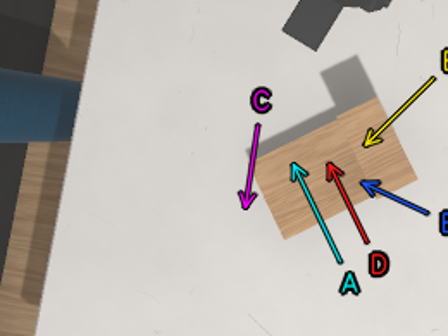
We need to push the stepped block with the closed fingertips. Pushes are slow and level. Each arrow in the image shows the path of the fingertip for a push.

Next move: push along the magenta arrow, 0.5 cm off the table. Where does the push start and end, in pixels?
From [257, 125] to [245, 207]

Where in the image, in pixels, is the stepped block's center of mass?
[350, 160]

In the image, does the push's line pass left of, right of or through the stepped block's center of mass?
Left of it

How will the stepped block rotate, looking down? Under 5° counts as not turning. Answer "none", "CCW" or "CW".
CCW
